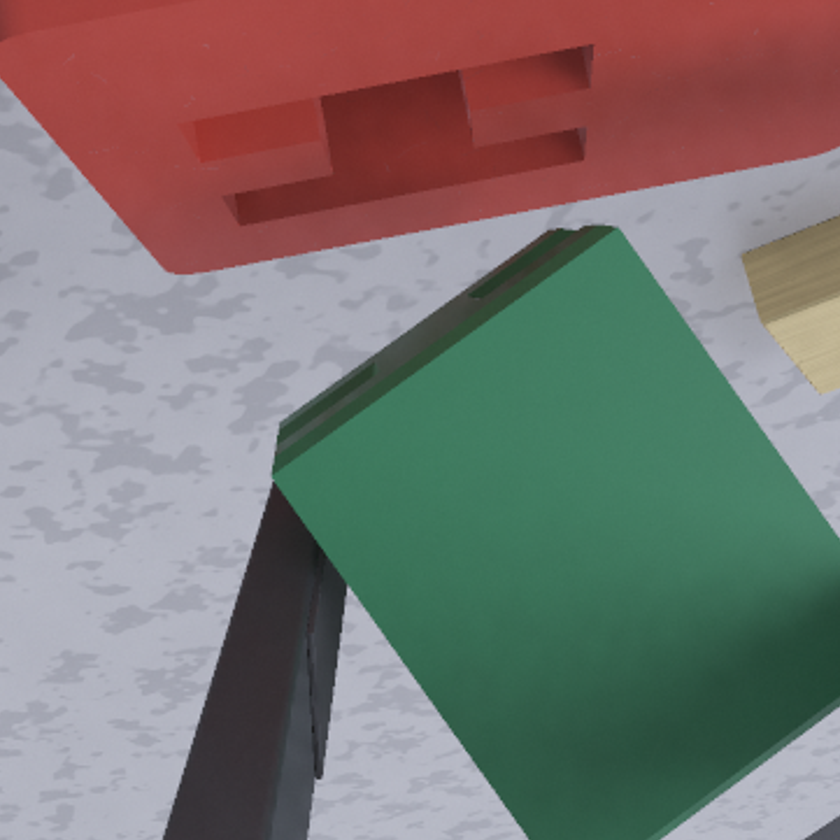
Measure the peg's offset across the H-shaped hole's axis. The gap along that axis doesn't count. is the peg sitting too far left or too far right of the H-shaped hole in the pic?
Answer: too far left
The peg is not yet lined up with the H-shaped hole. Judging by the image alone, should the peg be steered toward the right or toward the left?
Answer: Toward the right
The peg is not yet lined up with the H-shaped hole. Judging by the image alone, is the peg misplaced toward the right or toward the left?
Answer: Toward the left
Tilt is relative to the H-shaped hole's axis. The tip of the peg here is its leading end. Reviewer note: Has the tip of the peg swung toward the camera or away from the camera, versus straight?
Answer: The tip has swung 16° toward the camera.
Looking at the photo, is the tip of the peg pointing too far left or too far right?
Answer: It's pointing too far left.
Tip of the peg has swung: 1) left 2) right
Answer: 1
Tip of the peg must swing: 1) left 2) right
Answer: 2
